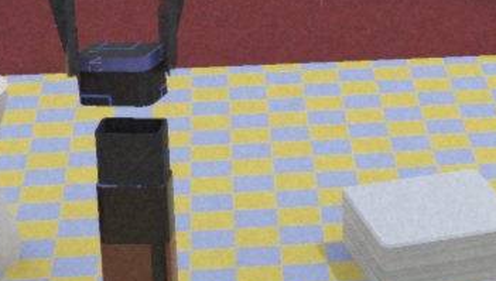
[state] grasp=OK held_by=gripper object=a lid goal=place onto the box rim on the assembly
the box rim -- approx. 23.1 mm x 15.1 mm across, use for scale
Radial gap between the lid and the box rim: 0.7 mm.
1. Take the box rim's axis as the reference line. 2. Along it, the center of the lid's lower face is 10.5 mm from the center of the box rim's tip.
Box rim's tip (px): [131, 125]
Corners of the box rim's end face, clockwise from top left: [102, 117], [168, 118], [161, 134], [93, 133]
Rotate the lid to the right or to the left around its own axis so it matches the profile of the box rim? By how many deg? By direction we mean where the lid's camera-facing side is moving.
12 deg right
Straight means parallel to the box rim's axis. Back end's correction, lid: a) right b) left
a
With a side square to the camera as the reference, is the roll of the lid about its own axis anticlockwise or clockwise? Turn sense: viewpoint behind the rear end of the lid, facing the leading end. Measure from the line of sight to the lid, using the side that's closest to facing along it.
Clockwise
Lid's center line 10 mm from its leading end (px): [121, 70]
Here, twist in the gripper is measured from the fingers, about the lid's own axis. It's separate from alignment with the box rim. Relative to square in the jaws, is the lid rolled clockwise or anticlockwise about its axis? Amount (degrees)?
30 deg clockwise
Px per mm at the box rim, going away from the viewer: 1.1
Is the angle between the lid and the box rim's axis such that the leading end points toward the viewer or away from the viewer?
Toward
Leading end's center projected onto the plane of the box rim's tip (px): [126, 126]
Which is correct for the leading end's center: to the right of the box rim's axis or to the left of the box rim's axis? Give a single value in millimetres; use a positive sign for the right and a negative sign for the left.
-1.8
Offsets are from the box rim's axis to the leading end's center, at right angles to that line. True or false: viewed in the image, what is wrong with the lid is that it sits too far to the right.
False
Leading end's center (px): [124, 98]
